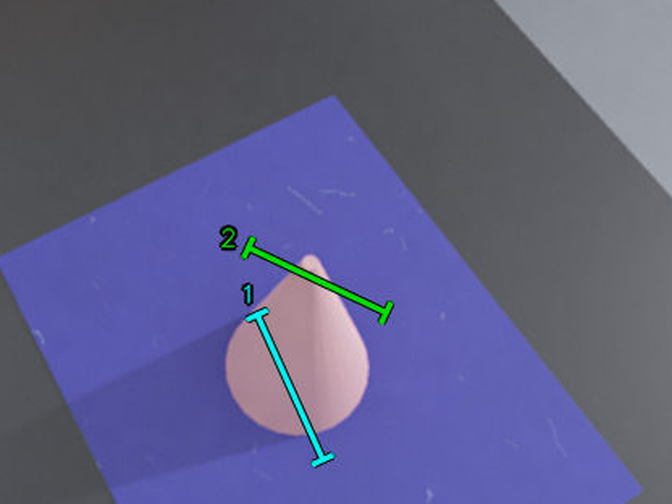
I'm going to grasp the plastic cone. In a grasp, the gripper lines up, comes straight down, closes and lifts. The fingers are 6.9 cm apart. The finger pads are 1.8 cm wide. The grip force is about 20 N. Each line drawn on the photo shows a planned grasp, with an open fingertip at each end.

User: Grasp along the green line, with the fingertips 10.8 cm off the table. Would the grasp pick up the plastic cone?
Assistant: Yes.
